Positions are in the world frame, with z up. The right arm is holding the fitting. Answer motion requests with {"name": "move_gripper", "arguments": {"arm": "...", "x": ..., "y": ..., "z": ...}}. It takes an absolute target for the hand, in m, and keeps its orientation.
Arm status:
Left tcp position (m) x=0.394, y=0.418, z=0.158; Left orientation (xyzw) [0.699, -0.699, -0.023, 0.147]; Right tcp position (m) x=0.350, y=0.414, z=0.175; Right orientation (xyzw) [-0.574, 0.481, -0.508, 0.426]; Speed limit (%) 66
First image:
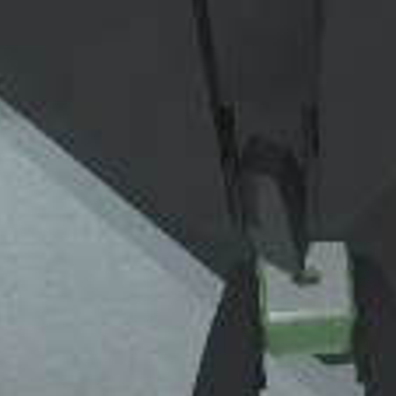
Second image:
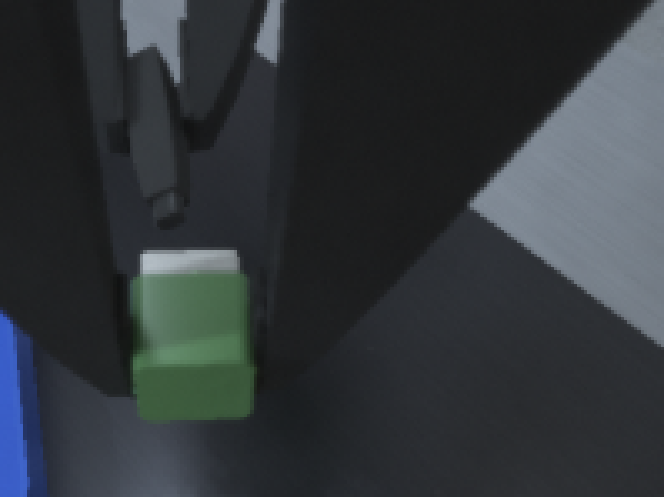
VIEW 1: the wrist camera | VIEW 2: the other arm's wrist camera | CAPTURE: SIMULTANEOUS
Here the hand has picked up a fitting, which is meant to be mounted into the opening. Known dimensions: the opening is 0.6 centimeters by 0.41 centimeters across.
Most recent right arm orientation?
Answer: [-0.574, 0.481, -0.508, 0.426]
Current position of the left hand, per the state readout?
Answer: x=0.394, y=0.418, z=0.158
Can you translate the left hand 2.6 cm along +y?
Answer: {"name": "move_gripper", "arguments": {"arm": "left", "x": 0.394, "y": 0.444, "z": 0.158}}
